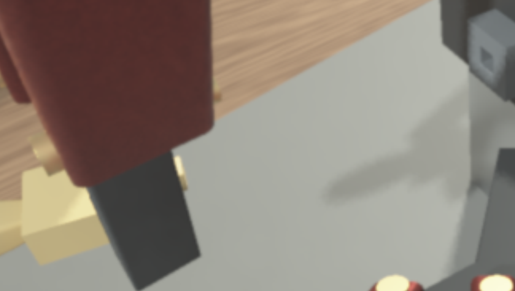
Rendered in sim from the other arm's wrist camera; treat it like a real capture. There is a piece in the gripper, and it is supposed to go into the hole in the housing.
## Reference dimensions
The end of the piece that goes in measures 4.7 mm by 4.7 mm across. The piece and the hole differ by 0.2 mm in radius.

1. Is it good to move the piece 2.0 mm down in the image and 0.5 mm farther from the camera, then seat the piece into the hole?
No. Swing the piece's back end 6° down in the image and 6° closer to the camera, pivoting on its leading end. Turn it 7° counterclockwise, as seen from its back end. Then make that move, and push it straight in.

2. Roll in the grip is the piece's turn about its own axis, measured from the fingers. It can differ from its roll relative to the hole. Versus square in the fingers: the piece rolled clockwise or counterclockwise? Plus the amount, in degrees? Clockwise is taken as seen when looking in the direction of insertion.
Can't tell exactly from this view: somewhere between 19° clockwise and 10° counterclockwise. A closer look or another angle would help.
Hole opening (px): (486, 60)
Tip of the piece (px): (183, 173)
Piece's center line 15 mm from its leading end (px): (88, 201)
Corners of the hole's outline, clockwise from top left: (479, 46), (492, 56), (492, 74), (480, 64)
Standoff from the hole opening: 66.7 mm
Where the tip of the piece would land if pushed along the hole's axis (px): (484, 52)
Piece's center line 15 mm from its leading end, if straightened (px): (90, 210)
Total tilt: 9°
